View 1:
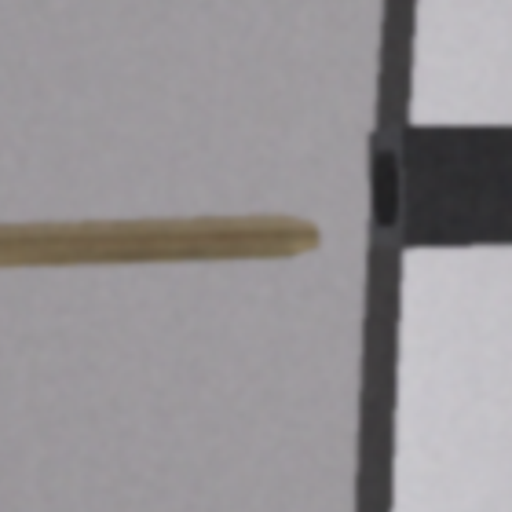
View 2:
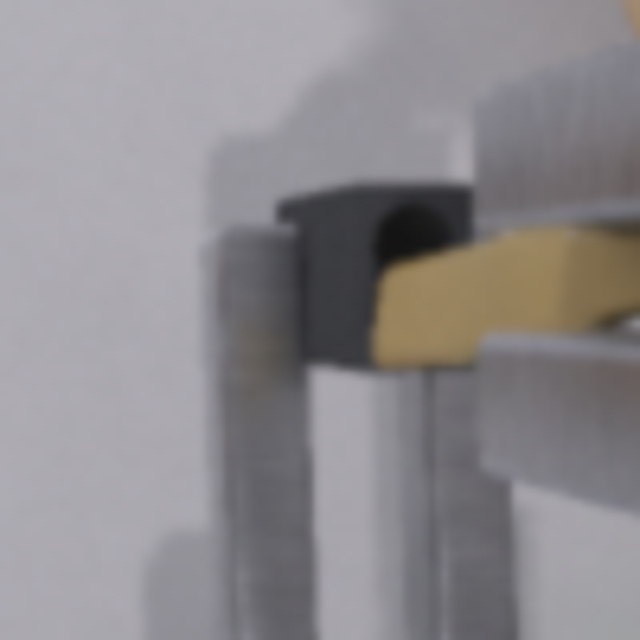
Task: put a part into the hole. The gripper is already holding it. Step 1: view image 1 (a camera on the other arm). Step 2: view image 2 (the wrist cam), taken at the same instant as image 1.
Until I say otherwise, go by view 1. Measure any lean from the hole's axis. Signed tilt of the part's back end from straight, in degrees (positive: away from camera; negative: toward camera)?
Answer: +3°
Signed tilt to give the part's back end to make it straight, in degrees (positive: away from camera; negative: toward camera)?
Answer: -3°
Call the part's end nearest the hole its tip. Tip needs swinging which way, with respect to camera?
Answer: Away from the camera.
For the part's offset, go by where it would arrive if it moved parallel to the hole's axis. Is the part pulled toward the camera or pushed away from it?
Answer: pulled
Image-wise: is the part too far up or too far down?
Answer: Too far down
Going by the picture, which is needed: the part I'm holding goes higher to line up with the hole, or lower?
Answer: higher
